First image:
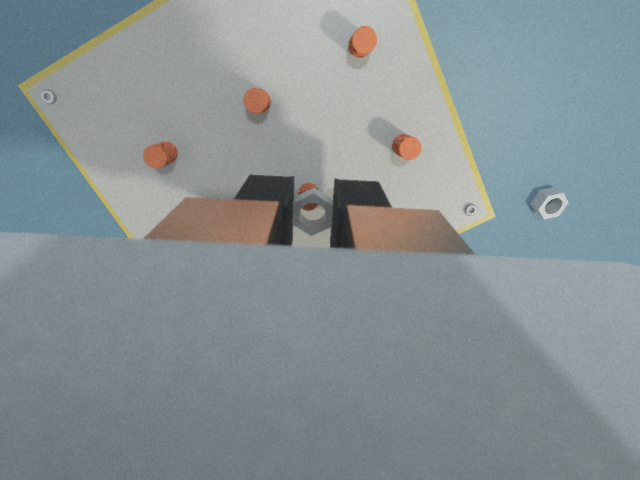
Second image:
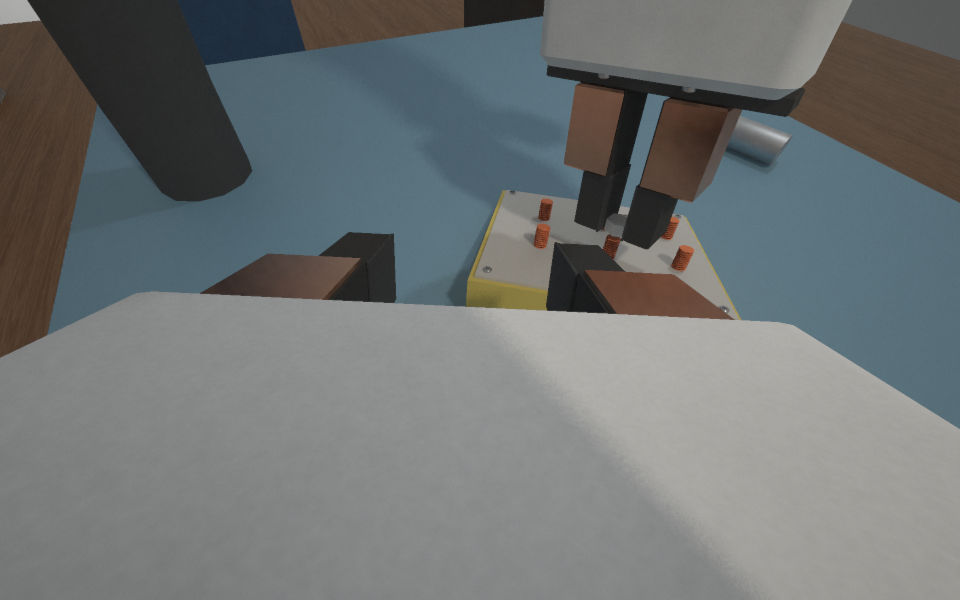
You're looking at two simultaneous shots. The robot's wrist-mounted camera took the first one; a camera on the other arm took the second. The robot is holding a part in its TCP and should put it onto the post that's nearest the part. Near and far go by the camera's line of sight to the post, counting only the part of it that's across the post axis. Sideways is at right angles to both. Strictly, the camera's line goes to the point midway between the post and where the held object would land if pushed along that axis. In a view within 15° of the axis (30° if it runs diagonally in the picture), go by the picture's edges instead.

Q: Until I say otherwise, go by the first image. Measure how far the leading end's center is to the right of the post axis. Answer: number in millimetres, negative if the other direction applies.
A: 1.6

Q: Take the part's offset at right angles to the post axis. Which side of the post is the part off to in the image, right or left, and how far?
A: Right, 1.6 mm

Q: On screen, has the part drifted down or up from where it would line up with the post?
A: Down
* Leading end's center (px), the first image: (312, 208)
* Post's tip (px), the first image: (308, 200)
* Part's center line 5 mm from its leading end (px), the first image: (312, 213)
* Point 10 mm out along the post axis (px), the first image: (308, 207)
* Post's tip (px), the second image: (613, 237)
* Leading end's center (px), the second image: (618, 231)
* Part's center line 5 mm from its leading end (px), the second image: (620, 222)
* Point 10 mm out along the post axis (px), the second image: (619, 220)
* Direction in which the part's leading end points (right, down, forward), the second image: [-0.01, 0.76, 0.65]
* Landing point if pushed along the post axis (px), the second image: (615, 239)
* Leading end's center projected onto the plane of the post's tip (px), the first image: (312, 204)
